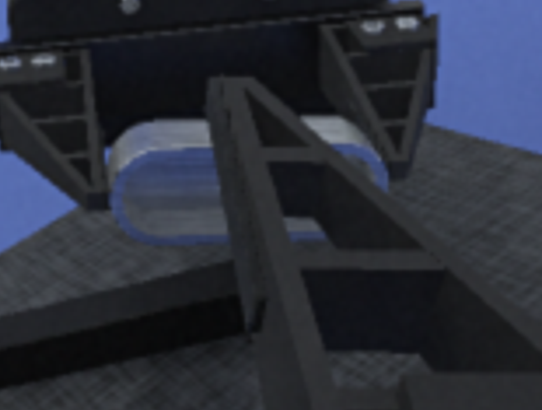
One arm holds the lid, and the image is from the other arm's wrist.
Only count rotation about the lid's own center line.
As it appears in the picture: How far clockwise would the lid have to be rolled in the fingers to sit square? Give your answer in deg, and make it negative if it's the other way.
-5
